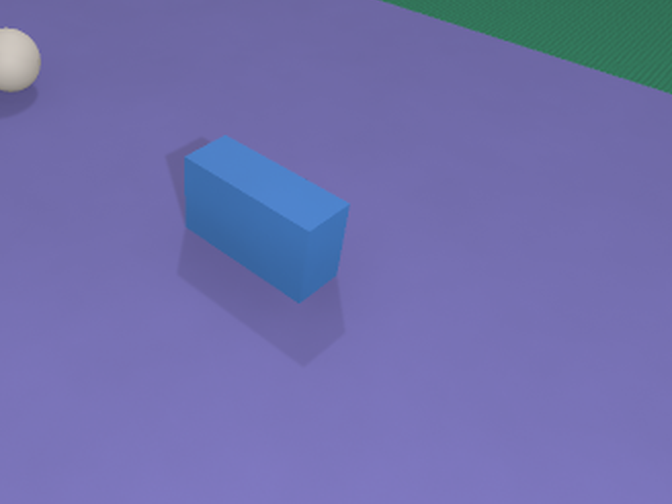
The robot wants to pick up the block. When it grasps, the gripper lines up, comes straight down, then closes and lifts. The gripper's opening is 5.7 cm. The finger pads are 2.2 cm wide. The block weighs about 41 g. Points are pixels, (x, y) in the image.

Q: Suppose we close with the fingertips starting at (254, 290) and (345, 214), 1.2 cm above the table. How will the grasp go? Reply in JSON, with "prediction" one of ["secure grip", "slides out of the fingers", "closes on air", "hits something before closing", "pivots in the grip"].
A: {"prediction": "secure grip"}
